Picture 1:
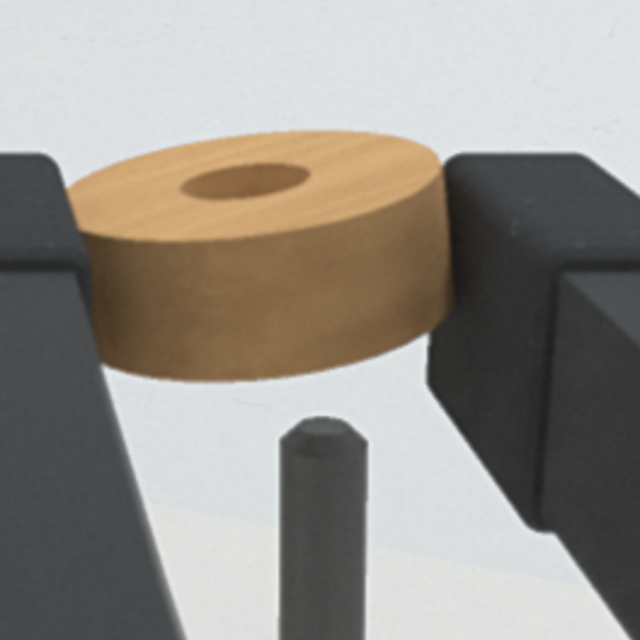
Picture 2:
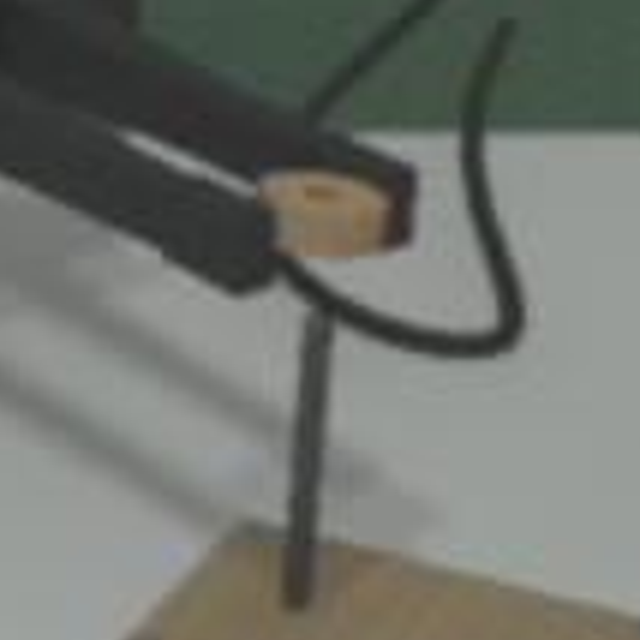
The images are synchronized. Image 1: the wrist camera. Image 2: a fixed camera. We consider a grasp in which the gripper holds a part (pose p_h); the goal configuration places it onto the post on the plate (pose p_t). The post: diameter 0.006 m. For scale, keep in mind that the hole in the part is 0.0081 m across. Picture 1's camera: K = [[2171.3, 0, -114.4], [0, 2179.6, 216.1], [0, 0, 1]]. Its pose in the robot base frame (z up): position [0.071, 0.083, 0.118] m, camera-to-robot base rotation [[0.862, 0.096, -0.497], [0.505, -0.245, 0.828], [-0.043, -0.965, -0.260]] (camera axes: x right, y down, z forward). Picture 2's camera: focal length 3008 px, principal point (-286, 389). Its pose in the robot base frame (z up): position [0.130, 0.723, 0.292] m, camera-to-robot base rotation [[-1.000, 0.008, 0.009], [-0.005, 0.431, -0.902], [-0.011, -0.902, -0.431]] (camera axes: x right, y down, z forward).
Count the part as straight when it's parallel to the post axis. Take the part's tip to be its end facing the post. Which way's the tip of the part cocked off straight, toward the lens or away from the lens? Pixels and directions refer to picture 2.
Toward
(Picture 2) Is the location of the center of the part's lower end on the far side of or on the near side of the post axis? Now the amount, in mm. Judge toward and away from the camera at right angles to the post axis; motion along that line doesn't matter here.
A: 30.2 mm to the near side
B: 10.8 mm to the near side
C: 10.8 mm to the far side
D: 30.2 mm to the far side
C
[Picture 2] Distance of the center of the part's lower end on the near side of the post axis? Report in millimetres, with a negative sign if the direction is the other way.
-10.8
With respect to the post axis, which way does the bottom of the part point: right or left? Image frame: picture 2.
Left
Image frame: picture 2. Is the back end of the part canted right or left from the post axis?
Right
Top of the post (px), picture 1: (323, 425)
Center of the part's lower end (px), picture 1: (261, 316)
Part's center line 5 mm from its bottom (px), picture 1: (251, 240)
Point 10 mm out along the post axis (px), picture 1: (325, 284)
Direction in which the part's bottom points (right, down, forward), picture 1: [0.16, 0.95, 0.26]
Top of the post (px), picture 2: (319, 315)
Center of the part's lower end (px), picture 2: (315, 238)
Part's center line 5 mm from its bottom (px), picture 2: (319, 212)
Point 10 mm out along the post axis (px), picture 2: (323, 266)
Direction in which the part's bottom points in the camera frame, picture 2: [-0.09, 0.92, 0.38]
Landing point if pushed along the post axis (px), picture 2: (311, 292)
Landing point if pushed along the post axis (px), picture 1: (260, 480)
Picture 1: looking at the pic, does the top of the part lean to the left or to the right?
left
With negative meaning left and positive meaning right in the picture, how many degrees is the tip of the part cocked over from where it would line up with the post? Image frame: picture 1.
6°
